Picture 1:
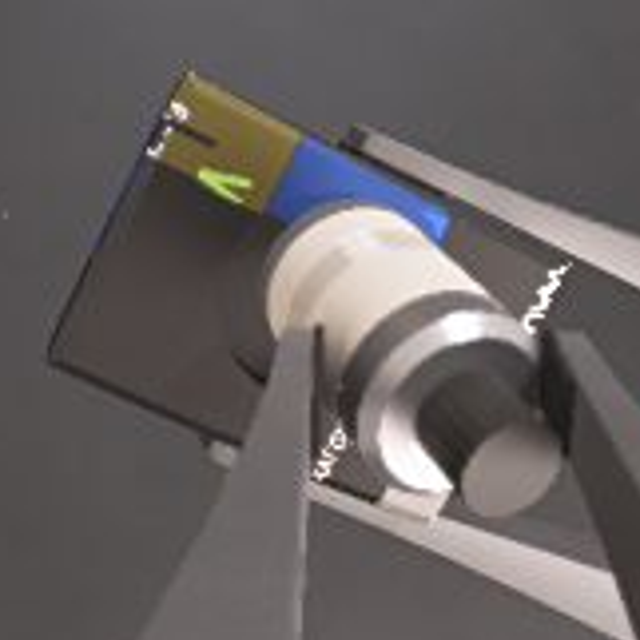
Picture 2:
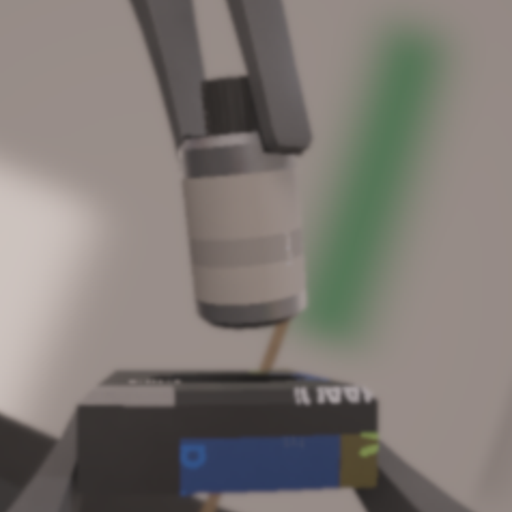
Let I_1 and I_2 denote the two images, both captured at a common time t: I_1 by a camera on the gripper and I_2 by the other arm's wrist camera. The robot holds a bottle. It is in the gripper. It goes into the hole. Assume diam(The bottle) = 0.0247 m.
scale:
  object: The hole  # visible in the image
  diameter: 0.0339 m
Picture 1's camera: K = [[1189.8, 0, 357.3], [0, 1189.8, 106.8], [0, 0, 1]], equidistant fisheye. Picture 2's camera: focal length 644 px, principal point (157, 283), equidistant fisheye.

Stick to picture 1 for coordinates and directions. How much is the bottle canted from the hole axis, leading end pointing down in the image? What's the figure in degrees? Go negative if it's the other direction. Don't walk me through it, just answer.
-14

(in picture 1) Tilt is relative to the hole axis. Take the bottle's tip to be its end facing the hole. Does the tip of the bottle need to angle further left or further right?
Further right

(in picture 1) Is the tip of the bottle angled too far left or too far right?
Too far left

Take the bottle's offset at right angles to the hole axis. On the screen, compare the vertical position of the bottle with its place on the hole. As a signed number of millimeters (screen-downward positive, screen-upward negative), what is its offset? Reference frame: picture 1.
-7.1 mm

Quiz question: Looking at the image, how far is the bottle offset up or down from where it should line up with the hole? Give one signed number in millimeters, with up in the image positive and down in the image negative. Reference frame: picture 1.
+7.1 mm

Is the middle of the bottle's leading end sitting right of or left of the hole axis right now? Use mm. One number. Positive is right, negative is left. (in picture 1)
-0.9

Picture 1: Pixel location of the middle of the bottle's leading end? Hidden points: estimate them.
(337, 273)

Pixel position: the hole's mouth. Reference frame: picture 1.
(327, 301)

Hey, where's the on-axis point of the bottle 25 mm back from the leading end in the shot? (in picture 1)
(409, 356)

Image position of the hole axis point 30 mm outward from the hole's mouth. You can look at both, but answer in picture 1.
(366, 352)

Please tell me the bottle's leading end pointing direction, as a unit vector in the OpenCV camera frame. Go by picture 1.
[-0.38, -0.29, 0.88]

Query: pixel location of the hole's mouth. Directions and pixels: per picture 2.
(227, 377)

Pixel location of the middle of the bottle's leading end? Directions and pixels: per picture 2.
(252, 315)

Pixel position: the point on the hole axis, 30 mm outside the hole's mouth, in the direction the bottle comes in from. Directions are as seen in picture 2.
(227, 239)

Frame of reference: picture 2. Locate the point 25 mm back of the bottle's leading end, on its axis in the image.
(241, 203)

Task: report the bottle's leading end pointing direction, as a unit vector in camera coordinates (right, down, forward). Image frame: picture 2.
[0.12, 0.97, 0.20]

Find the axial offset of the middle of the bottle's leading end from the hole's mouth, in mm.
13.4

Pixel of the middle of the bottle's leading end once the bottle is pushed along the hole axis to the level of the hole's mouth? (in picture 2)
(252, 376)

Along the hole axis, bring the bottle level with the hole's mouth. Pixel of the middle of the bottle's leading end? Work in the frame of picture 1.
(321, 256)
